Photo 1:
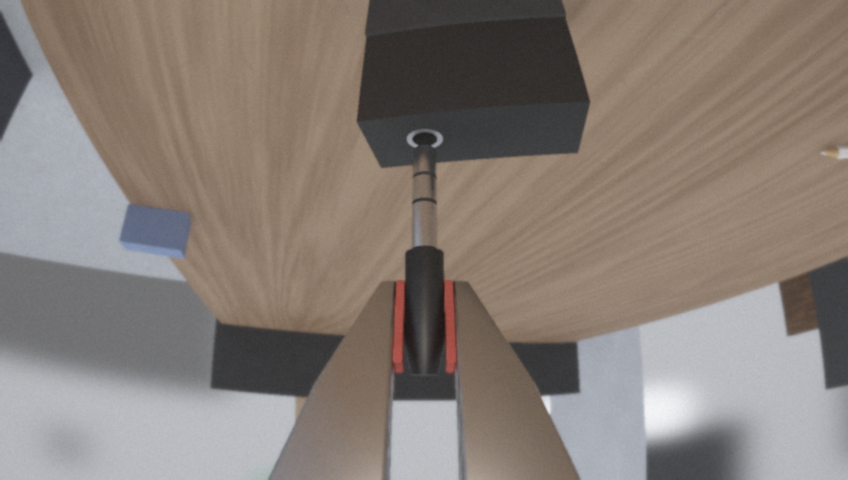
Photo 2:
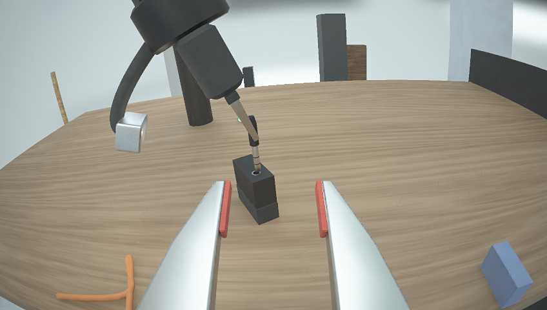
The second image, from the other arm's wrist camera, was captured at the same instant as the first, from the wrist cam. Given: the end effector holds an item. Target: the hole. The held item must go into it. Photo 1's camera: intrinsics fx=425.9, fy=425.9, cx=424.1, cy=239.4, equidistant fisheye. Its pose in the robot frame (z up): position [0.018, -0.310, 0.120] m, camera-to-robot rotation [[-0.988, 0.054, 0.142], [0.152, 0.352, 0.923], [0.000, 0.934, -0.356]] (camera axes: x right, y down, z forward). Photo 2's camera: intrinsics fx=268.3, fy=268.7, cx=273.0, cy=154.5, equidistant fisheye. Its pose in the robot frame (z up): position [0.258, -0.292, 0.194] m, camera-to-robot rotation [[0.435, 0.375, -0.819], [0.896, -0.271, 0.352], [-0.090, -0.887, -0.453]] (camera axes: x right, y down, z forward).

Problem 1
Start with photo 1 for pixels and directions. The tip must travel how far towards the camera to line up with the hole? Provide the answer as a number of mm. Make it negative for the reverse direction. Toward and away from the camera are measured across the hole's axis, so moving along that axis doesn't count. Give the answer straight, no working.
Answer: 2.1
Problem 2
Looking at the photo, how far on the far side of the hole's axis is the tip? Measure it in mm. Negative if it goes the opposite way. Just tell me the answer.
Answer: 2.1
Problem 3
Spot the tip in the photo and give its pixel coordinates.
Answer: (424, 148)
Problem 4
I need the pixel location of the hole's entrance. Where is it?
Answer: (424, 139)
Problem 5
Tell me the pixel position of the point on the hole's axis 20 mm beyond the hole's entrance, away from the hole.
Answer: (424, 206)
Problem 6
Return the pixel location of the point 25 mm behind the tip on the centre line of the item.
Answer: (424, 234)
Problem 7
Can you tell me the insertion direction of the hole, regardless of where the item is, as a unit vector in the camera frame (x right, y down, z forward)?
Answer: [0.00, -0.93, 0.36]
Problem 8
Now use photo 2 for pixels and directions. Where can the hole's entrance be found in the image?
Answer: (256, 172)
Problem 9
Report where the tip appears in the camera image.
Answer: (258, 171)
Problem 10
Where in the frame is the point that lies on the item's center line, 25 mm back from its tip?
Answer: (255, 149)
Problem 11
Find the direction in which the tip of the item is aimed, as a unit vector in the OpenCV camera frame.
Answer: [0.09, 0.89, 0.45]
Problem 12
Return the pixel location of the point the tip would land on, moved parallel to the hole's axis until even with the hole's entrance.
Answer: (258, 172)
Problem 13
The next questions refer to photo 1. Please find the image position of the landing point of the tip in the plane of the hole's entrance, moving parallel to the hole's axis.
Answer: (424, 143)
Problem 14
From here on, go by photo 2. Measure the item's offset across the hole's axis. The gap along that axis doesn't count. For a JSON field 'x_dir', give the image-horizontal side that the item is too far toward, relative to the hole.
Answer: right
